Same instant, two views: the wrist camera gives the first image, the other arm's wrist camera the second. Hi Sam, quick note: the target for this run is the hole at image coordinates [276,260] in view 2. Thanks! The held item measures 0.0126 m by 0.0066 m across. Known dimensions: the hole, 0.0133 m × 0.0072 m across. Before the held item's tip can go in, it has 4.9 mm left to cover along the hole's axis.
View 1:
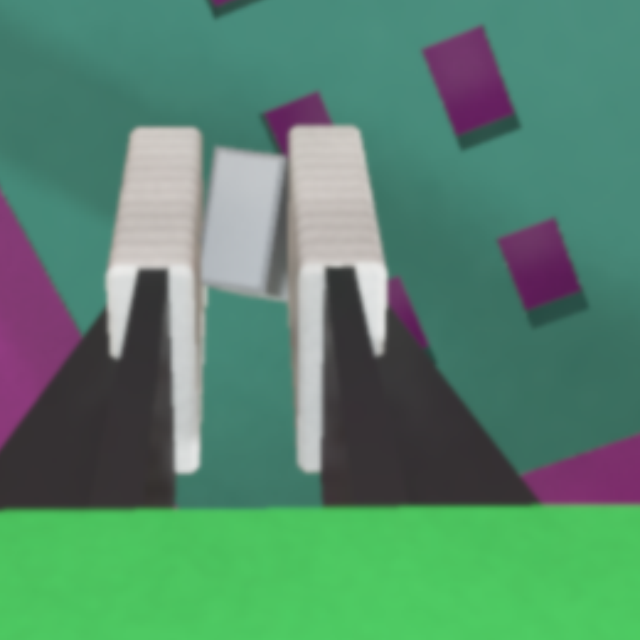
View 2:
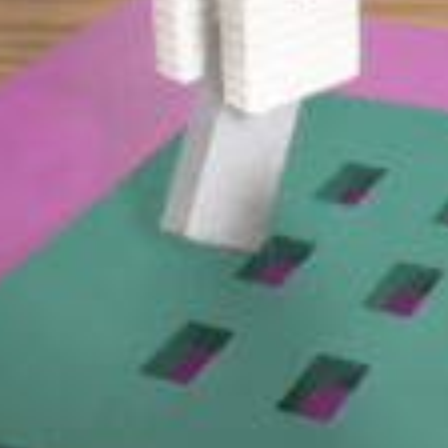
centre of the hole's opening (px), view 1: [310, 152]
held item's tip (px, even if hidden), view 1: [280, 244]
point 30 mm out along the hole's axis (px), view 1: [324, 278]
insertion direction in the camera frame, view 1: [0.00, -0.44, 0.90]
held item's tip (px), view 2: [208, 243]
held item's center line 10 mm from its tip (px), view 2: [227, 173]
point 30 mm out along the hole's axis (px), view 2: [267, 64]
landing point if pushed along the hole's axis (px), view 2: [210, 274]
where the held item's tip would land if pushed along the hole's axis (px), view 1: [279, 224]
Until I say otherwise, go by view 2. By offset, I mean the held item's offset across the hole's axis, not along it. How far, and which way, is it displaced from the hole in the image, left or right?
9.3 mm left
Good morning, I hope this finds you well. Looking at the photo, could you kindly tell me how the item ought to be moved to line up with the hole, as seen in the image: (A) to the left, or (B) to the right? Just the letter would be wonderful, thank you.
B
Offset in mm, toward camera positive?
2.7 mm
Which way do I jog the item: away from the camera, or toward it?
away
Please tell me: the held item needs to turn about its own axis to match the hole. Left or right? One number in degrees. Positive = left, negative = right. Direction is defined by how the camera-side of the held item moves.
-30
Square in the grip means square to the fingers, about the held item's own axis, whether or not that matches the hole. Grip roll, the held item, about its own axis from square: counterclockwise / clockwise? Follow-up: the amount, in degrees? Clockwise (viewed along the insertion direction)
10° clockwise
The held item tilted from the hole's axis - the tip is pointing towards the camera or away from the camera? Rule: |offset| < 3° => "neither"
towards
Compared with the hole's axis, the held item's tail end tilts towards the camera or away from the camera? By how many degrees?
26° away
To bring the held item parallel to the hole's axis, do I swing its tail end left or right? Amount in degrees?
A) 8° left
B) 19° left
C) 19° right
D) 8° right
B
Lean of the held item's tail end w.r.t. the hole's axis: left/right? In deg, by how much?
19° right
